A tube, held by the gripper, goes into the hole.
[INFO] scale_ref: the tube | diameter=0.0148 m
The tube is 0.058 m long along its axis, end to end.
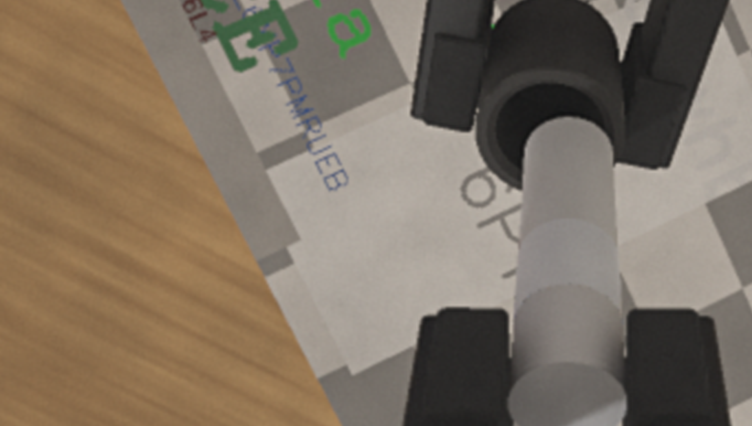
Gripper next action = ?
Move the tube 3.1 mm to the left and 2.0 mm toward the viewer. Then guide it straight in.
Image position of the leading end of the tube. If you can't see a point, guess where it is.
(568, 152)
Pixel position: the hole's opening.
(550, 136)
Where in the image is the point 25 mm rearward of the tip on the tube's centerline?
(568, 242)
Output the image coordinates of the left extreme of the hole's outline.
(494, 135)
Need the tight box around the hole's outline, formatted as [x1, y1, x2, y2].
[495, 87, 605, 182]
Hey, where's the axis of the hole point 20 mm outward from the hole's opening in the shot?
(548, 205)
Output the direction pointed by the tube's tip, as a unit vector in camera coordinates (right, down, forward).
[-0.02, -0.64, 0.77]
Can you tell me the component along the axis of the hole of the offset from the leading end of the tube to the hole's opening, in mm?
1.9
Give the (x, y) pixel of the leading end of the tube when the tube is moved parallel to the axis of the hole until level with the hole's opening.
(568, 146)
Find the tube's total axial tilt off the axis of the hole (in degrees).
0
